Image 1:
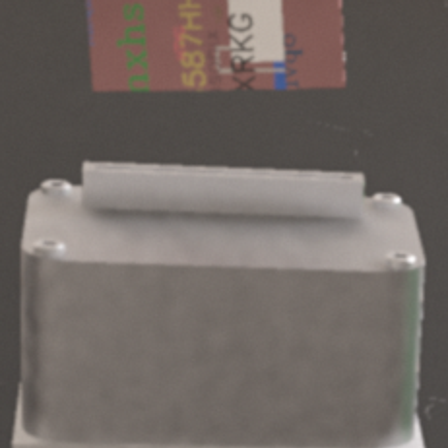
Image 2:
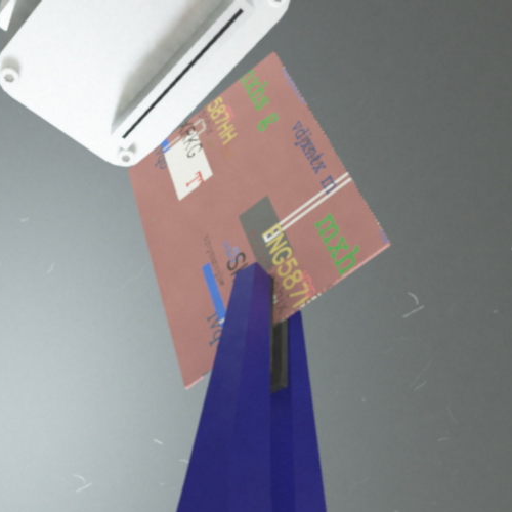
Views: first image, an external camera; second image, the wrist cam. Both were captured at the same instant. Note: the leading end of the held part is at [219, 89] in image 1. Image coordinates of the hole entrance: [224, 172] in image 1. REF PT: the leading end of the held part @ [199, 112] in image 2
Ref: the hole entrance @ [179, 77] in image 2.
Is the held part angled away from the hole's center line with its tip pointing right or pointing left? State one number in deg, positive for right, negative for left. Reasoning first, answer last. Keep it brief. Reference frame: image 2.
Tip at [199, 112]
50 mm back along its center line: [242, 217]
If it were straight, that would be at [211, 216]
The difference has a component of 31.2 px right
At about 4.19 px/mm, that's 31.2 / 4.19 = 7.4 mm
Its tail end leans asin(7.4 / 50) = 9° that way, so its tip points left
Answer: -9

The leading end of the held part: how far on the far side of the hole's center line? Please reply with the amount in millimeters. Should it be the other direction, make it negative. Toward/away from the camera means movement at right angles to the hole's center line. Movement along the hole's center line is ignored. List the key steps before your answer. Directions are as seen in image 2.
Image 2: tip at [199, 112], hole at [179, 77]
Image 1: tip at [219, 89], hole at [224, 172]
Let g be the gap along the axis, d the offset away from image 2's camera, and s the offset to the right in image 2
s ≈ 4.8 mm
In image 2 it looks 9.9 mm out along the axis: 0.44 g + 0.9 d - 0.02 s = 9.9
In image 1 it looks 17.7 mm out along the axis: 0.96 g + 0.2 d + 0.19 s = 17.7
Solving: g = 16.9 mm, d = 2.8 mm
Answer: 2.8

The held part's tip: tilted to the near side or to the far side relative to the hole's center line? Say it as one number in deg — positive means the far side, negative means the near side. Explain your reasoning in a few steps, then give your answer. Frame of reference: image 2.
Tip at [199, 112]
50 mm back along its center line: [242, 217]
If it were straight, that would be at [211, 216]
The difference has a component of 4.5 px to the far side
At about 3.4 px/mm, that's 4.5 / 3.4 = 1.3 mm
Its tail end leans asin(1.3 / 50) = 1° that way, so its tip points to the near side
Answer: -1

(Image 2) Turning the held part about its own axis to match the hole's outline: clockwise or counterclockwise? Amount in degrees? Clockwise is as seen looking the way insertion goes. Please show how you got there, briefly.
Across its tip, its midline runs from [132, 167] to [270, 55]
Matched to the hole, that would run from [143, 175] to [260, 44]
So it's rolled about 10° clockwise
Answer: 10 degrees counterclockwise
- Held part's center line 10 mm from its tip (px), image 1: [216, 43]
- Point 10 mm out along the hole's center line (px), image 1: [226, 127]
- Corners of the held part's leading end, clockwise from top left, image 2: [131, 166], [269, 54], [271, 56], [133, 168]
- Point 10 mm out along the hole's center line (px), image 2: [180, 93]
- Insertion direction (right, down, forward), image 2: [-0.14, -0.67, 0.72]
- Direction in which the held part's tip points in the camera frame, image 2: [-0.29, -0.67, 0.68]
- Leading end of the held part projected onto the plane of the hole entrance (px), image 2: [196, 84]
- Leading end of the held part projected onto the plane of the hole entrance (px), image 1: [217, 164]

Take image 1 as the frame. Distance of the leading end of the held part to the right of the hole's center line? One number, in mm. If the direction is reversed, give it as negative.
-1.6

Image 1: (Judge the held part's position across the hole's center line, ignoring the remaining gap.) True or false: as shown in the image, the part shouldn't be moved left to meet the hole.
True
